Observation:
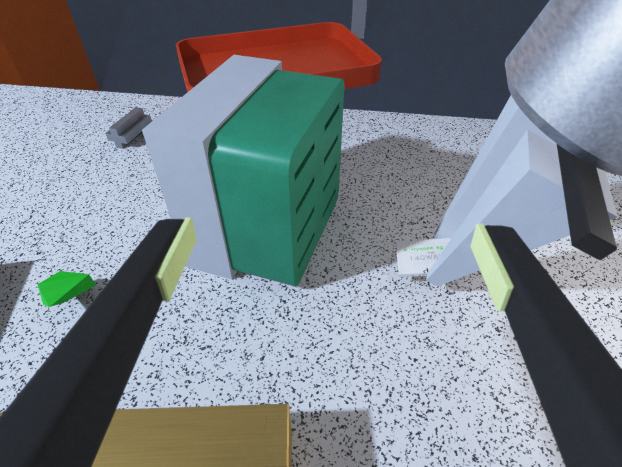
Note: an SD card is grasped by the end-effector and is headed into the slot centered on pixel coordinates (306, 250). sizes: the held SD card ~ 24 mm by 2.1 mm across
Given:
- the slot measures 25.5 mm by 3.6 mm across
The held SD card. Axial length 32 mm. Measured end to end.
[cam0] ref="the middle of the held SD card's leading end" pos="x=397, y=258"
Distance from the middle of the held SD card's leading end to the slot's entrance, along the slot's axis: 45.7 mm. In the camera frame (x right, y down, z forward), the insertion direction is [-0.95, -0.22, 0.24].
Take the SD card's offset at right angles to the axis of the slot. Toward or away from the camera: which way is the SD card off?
Away from the camera

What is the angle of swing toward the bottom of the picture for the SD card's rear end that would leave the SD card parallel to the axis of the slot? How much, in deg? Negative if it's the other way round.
+18

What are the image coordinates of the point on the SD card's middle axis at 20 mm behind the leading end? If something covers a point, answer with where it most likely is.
x=436, y=256

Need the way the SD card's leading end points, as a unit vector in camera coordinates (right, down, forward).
[-0.98, 0.08, 0.19]

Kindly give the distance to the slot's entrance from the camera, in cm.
21.7 cm

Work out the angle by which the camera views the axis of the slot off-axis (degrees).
76°

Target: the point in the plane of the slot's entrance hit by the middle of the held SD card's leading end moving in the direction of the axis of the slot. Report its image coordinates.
x=316, y=239

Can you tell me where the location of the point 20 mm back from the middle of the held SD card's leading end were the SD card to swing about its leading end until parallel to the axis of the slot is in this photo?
x=435, y=268

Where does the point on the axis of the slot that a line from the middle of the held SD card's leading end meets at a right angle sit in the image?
x=393, y=271
